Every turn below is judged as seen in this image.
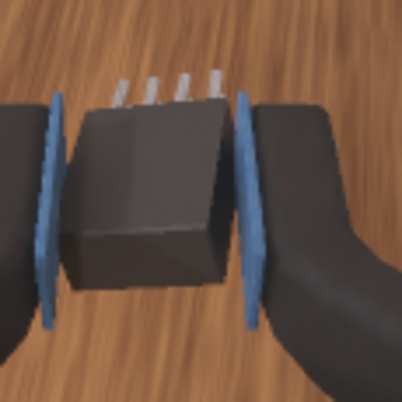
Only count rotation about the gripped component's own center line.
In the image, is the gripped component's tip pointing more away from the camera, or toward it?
away
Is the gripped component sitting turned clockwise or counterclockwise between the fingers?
counterclockwise
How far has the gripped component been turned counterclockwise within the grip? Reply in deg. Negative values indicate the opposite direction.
14
